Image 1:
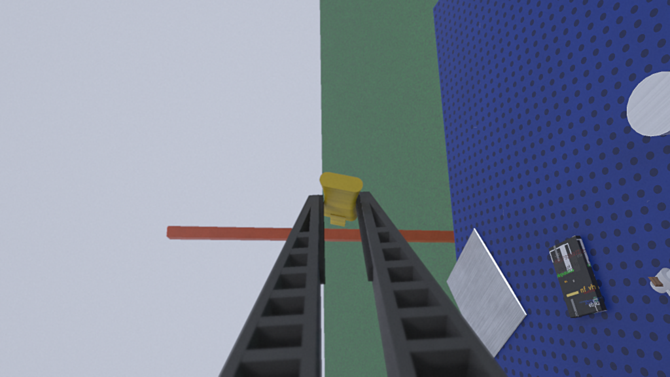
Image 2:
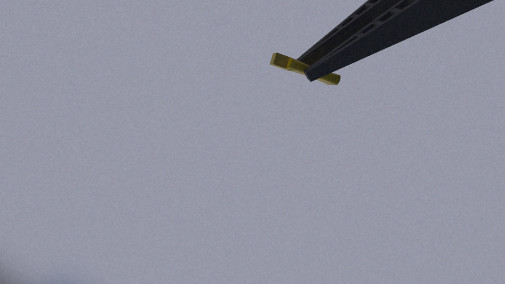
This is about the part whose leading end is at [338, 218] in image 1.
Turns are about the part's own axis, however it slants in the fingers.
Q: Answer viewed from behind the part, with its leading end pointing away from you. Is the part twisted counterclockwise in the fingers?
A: no
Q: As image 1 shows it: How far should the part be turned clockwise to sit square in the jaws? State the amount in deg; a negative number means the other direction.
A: -15
